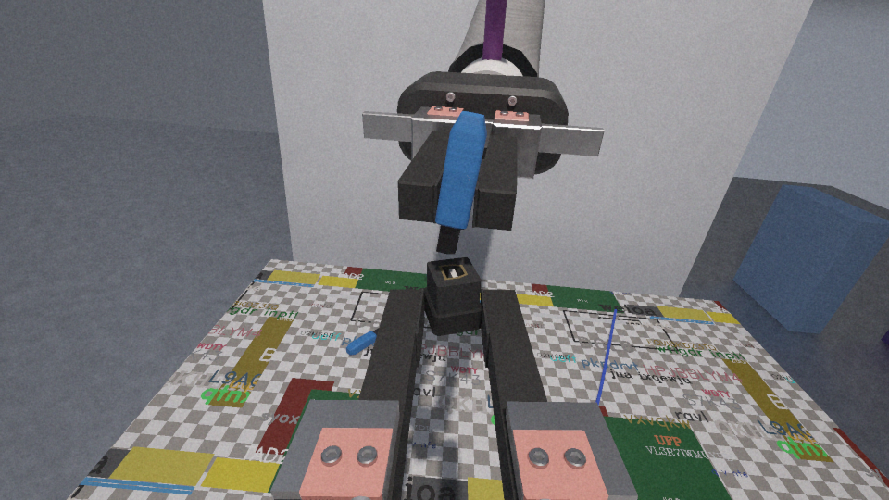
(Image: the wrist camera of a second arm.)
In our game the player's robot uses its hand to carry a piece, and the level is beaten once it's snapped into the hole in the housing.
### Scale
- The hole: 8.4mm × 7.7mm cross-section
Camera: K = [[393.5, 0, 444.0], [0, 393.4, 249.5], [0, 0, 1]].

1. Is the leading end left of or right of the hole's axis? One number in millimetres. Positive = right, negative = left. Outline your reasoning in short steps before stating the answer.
Leading end at [446, 249], hole at [453, 271]
Gap along the axis ≈ 10.6 mm
Pushed straight in, it lands at [446, 272]
Its miss has a component of 7.2 px left
Scale that way ≈ 2.48 px/mm
Offset = 7.2 / 2.48 = 2.9 mm
Answer: -2.9
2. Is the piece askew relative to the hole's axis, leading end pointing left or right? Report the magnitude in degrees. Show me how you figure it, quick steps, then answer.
Leading end at [446, 249]
50 mm back along its center line: [472, 116]
If it were straight, that would be at [450, 116]
The difference has a component of 21.3 px right
At about 3.06 px/mm, that's 21.3 / 3.06 = 7.0 mm
Its tail end leans asin(7.0 / 50) = 8° that way, so its leading end points left
Answer: 8 degrees left
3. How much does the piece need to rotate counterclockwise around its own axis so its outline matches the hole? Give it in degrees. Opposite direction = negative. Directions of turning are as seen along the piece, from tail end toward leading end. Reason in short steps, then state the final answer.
Across its leading end, its midline runs from [437, 247] to [456, 251]
Matched to the hole, that would run from [437, 249] to [455, 249]
So it's rolled about 24° clockwise
Answer: 24
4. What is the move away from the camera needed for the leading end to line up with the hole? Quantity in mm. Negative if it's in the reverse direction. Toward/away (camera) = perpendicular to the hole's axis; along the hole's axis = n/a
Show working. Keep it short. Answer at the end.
Leading end at [446, 249], hole at [453, 271]
Gap along the axis ≈ 10.6 mm
Pushed straight in, it lands at [446, 272]
Its miss has a component of 1.2 px toward the camera
Scale that way ≈ 1.37 px/mm
Offset = 1.2 / 1.37 = 0.9 mm
Answer: 0.9
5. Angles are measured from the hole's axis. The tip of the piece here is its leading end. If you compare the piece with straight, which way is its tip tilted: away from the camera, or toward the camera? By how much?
Toward the camera, 3 degrees
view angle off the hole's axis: 57 degrees
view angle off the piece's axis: 63 degrees
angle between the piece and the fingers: 85 degrees
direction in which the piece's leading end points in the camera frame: [-0.16, 0.87, 0.46]
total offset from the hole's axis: 3.0 mm
